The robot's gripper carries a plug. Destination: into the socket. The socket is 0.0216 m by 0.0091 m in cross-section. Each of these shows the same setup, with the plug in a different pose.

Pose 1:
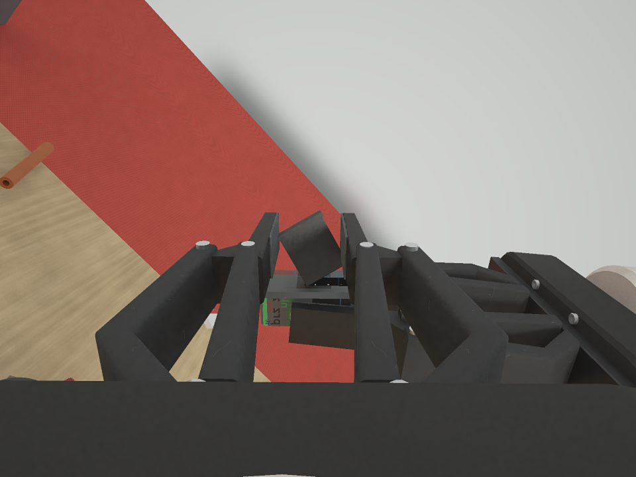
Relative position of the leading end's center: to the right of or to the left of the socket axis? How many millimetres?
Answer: left, 0.8 mm
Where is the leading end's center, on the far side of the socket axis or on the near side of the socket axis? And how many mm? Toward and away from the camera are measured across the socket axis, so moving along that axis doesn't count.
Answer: near side, 2.7 mm
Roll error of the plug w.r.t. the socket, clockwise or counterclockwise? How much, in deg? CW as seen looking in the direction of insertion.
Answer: counterclockwise, 8°
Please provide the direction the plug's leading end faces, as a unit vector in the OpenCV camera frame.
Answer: [0.48, 0.85, 0.19]

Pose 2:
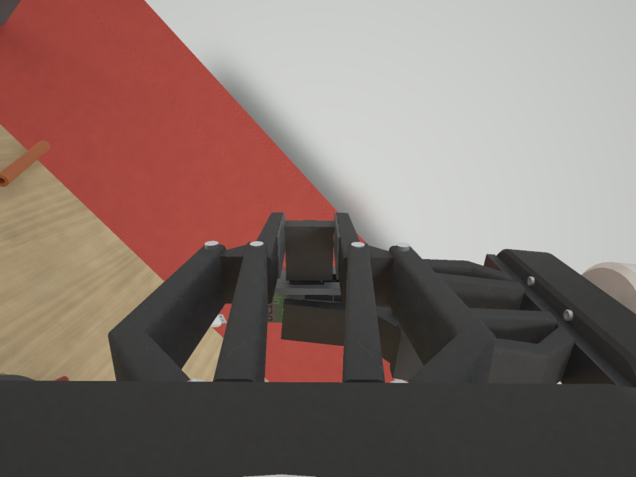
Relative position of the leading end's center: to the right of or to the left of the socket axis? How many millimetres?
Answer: left, 5.6 mm
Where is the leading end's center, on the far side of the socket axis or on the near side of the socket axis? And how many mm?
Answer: far side, 0.4 mm
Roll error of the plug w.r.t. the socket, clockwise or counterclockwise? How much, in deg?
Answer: 0°
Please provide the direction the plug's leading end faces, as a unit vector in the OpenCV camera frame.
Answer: [-0.01, 0.94, 0.33]

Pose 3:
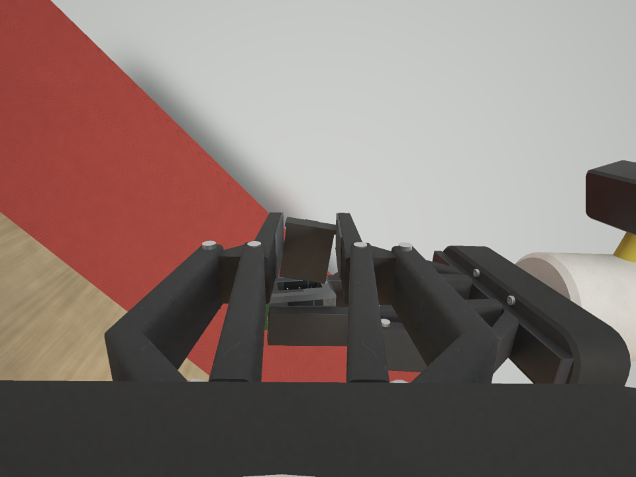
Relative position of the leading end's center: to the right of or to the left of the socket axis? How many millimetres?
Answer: right, 1.6 mm
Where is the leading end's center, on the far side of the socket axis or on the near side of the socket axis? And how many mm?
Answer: near side, 12.8 mm
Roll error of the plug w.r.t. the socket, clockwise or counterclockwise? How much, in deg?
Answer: clockwise, 12°
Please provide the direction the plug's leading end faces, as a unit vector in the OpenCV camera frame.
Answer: [-0.16, 0.94, 0.31]

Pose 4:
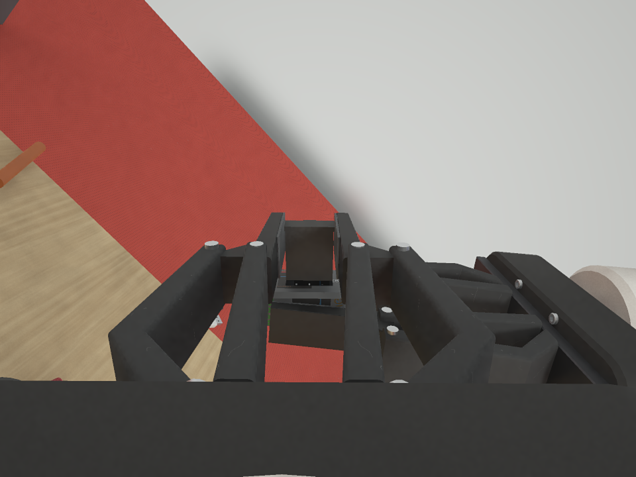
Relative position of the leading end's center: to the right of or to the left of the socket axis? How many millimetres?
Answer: 0.0 mm
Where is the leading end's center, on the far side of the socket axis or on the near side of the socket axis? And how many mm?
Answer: near side, 0.1 mm
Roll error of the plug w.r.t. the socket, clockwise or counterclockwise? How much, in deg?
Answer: 0°
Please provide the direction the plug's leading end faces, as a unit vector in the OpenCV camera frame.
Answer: [-0.01, 0.94, 0.34]

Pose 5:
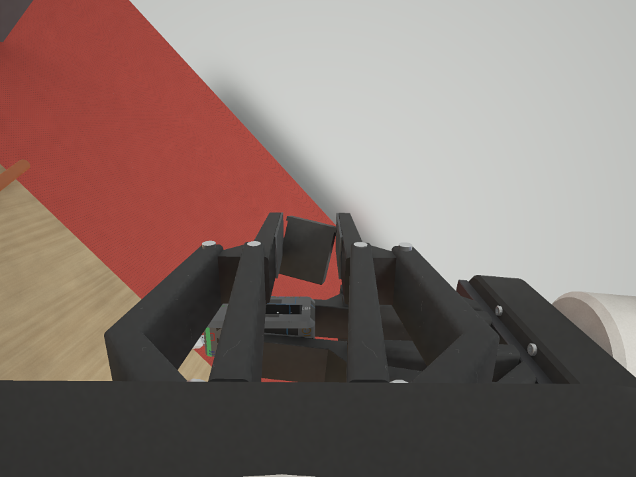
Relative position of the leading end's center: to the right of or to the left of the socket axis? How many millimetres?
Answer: right, 10.6 mm
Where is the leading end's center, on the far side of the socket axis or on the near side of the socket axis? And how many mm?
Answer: far side, 6.1 mm
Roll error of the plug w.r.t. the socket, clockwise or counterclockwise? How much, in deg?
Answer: clockwise, 12°
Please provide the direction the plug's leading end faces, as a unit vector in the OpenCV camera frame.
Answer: [-0.22, 0.97, 0.12]

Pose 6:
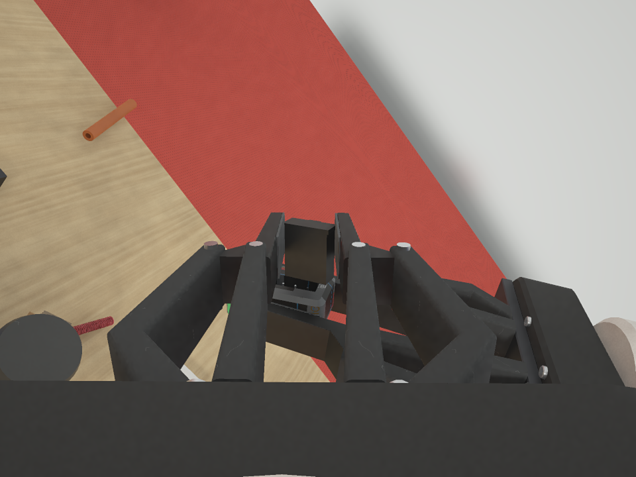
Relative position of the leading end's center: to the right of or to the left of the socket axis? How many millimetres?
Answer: right, 6.3 mm
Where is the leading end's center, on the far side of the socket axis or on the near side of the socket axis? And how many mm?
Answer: near side, 1.3 mm
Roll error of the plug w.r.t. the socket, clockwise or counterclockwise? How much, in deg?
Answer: clockwise, 12°
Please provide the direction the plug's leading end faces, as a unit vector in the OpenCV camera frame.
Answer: [-0.01, 0.94, 0.34]

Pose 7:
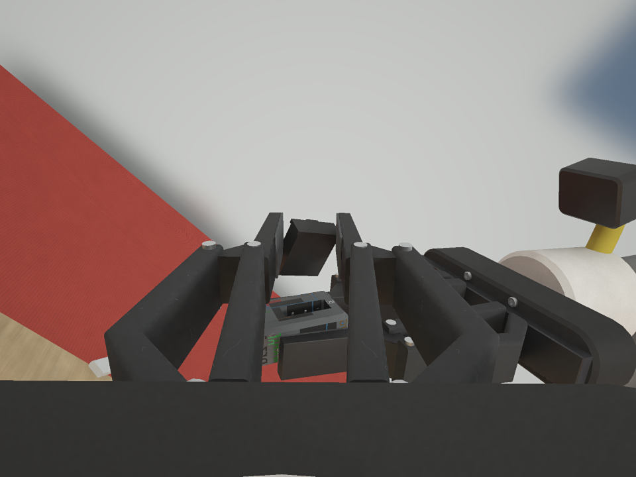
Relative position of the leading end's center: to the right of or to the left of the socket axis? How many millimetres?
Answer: left, 4.5 mm
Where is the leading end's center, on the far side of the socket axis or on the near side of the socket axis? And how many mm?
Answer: far side, 14.1 mm
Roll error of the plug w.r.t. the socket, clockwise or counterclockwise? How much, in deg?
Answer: counterclockwise, 6°
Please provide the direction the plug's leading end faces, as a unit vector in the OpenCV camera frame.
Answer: [-0.39, 0.77, 0.51]

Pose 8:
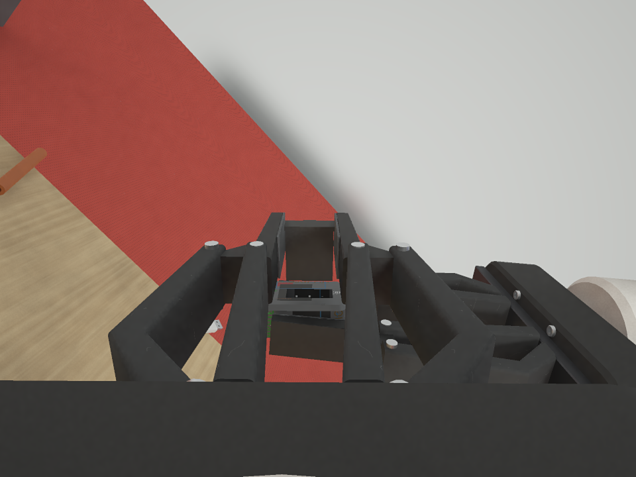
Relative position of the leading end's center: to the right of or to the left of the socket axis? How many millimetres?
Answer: 0.0 mm
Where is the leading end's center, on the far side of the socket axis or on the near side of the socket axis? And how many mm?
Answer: 0.0 mm
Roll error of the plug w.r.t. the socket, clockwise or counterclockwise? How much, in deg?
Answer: 0°
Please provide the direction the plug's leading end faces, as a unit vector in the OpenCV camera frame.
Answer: [-0.01, 0.94, 0.34]
